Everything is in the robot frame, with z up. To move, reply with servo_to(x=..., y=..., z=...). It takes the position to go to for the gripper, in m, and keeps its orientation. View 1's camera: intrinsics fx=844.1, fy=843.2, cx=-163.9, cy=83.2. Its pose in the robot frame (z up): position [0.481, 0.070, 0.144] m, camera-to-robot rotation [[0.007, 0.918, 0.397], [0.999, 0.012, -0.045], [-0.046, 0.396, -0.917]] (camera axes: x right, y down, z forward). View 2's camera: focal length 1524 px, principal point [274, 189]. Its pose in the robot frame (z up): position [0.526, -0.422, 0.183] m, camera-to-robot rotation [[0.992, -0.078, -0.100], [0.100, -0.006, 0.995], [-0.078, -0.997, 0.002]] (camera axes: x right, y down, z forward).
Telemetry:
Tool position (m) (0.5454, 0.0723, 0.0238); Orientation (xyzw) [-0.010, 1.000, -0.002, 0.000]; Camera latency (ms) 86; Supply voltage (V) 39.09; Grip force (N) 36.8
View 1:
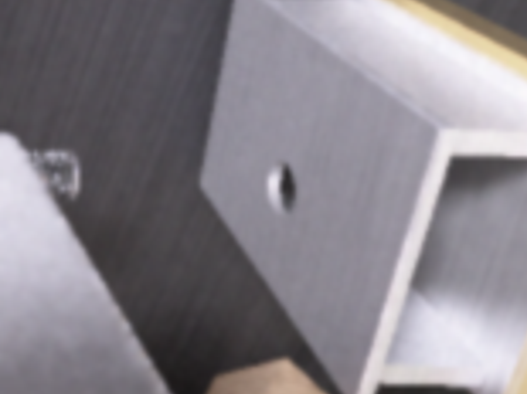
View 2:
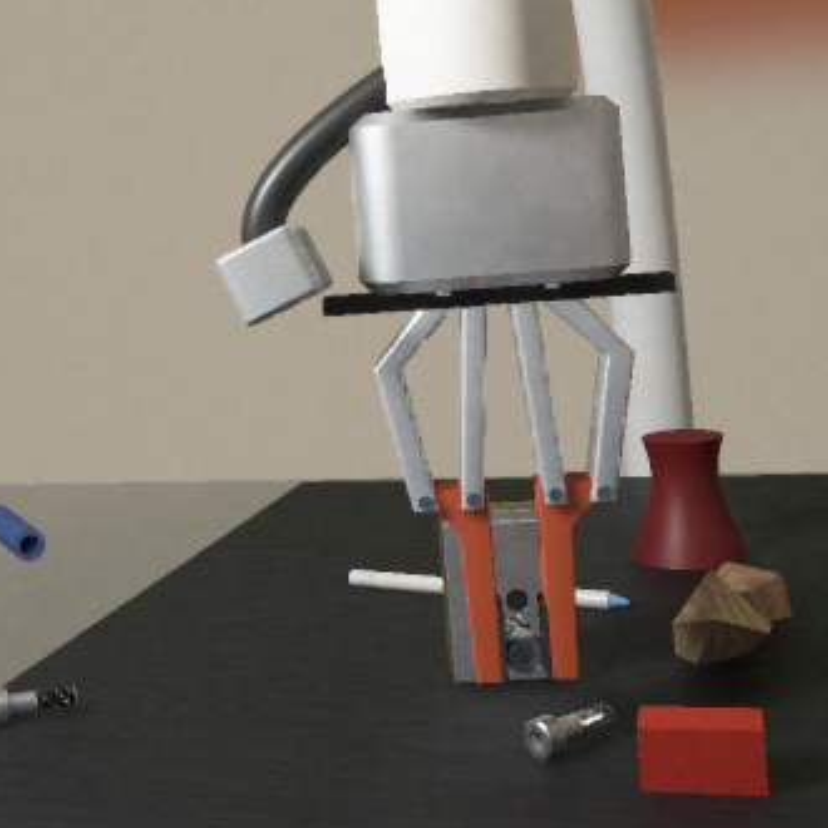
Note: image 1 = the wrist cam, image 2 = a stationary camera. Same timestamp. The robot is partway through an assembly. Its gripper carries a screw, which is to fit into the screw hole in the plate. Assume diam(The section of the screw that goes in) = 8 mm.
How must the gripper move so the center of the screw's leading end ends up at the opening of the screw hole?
servo_to(x=0.5471, y=0.1036, z=0.0238)
